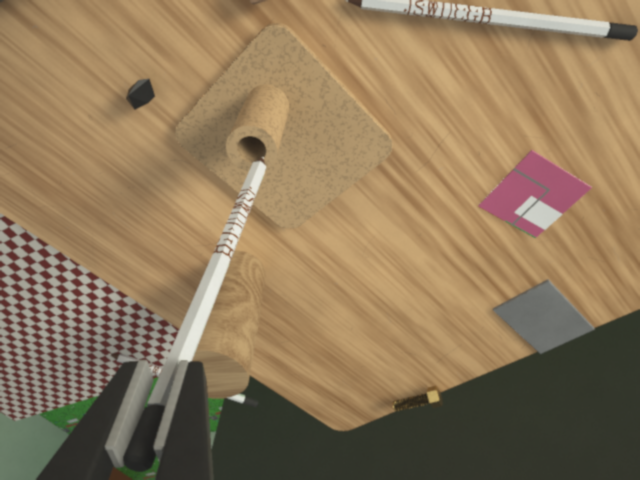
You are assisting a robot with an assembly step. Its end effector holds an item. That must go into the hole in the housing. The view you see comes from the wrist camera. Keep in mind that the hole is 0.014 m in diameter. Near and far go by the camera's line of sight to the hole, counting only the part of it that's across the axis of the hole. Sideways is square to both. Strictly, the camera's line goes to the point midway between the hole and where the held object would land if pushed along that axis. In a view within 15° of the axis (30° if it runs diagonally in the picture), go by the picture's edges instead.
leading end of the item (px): (263,157)
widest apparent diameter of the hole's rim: 30 px
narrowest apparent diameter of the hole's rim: 26 px
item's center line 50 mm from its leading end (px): (236,222)
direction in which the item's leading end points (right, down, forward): [0.11, -0.63, 0.77]
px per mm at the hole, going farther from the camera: 1.9
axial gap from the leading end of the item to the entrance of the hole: 4 mm
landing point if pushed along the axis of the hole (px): (264,153)

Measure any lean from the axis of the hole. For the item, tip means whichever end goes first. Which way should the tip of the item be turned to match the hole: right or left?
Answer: Left

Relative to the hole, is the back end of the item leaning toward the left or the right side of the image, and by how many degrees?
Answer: Toward the left side, 3 degrees

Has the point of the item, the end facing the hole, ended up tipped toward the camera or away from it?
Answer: Toward the camera

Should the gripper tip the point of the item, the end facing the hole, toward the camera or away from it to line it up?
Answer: Away from it
